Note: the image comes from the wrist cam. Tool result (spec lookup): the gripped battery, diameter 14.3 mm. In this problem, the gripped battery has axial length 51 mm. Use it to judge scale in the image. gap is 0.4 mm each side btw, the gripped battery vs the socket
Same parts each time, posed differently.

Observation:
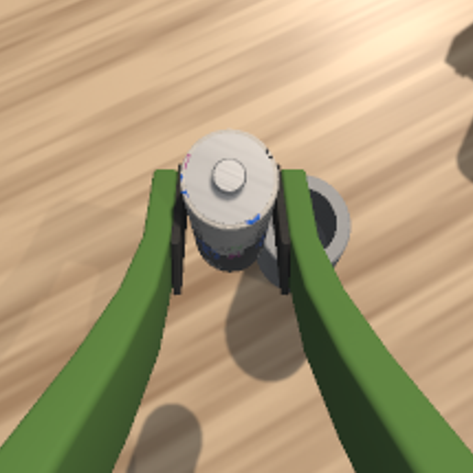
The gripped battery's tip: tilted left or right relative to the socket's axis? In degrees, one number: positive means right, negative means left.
0
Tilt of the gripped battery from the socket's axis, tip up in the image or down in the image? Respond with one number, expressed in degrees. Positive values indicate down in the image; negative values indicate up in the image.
-4
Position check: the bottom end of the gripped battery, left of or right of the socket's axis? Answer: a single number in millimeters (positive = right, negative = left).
-17.2
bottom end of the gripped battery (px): x=230, y=234
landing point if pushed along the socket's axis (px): x=230, y=255

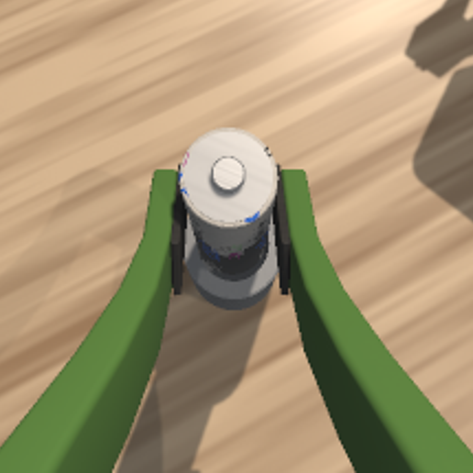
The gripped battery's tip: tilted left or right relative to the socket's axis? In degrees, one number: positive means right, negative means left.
0
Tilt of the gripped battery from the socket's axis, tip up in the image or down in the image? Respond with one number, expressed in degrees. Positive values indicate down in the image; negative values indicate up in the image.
+1
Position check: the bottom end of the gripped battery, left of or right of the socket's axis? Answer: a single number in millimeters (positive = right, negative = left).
-0.3
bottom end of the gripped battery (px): x=231, y=236
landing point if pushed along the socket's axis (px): x=231, y=241

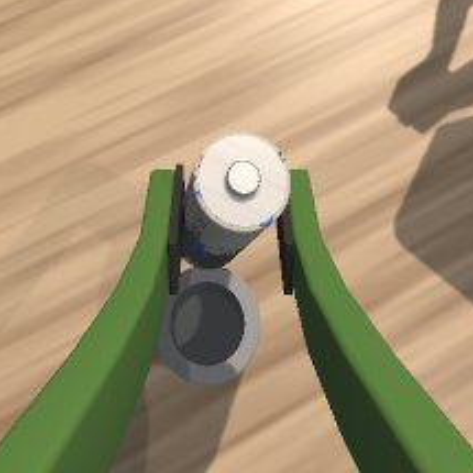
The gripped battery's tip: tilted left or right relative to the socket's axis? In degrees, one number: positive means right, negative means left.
-6
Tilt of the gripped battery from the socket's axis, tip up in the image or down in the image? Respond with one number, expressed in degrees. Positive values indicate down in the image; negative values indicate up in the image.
-1
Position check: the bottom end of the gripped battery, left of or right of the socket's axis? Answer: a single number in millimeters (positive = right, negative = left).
+0.1
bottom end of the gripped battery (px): x=207, y=231
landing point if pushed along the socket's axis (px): x=207, y=237

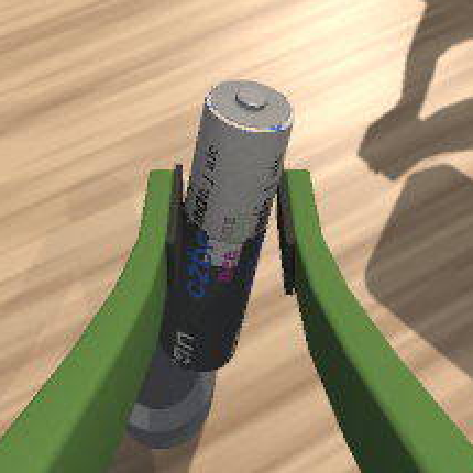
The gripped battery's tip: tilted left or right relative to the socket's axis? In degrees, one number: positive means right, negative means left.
-9
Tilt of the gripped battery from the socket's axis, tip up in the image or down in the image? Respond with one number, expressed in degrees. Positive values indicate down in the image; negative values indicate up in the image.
+29
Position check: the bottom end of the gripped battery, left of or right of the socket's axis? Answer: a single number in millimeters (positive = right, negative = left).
+6.9
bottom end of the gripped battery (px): x=197, y=337
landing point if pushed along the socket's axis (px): x=197, y=346

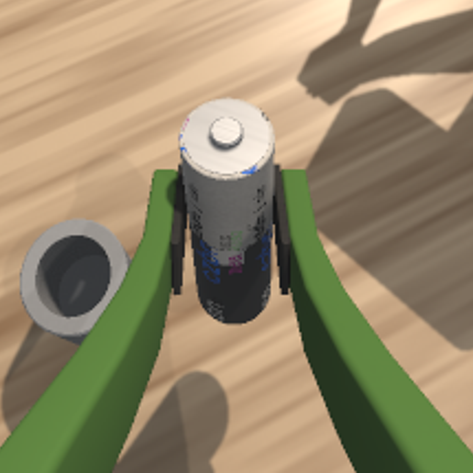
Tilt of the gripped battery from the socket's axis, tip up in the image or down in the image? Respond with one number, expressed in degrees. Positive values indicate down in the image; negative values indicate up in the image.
+17
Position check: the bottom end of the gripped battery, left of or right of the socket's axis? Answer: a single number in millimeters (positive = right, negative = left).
+31.9
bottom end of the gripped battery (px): x=233, y=287
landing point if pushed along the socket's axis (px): x=233, y=288

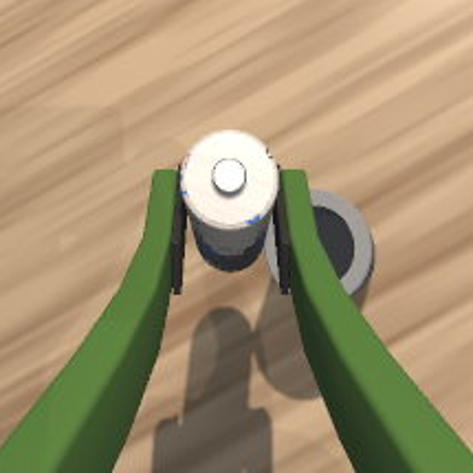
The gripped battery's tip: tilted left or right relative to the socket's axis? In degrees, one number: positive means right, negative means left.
-12
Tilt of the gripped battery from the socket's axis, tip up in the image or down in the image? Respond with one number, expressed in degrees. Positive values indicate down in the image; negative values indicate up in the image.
+6
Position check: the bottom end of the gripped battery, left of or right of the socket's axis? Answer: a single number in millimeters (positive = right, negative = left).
-17.1
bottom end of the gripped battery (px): x=230, y=234
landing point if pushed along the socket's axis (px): x=232, y=235

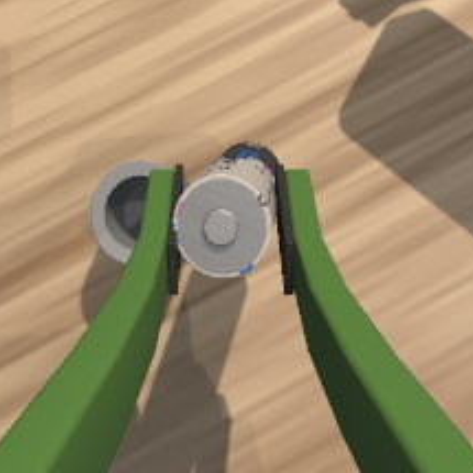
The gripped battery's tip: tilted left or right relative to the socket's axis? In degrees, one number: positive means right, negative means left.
+3
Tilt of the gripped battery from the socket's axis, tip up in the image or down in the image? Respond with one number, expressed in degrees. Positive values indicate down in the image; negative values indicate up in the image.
-11
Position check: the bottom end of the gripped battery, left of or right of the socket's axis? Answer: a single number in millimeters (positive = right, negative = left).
+24.0
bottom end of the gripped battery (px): x=248, y=176
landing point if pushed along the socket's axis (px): x=249, y=177

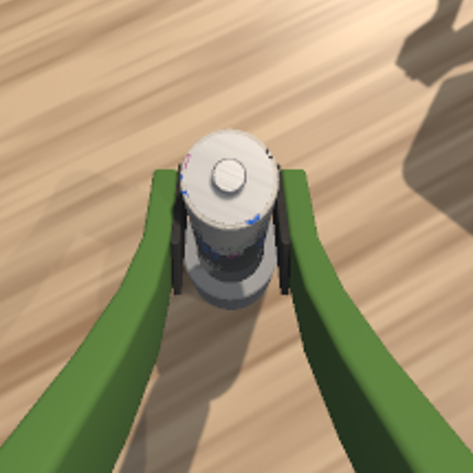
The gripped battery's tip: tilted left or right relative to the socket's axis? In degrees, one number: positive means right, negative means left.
0
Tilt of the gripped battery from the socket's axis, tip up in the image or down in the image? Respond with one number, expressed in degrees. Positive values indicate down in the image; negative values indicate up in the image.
0
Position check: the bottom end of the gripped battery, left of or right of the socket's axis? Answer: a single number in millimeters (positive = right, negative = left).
0.0
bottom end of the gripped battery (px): x=230, y=234
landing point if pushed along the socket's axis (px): x=230, y=245
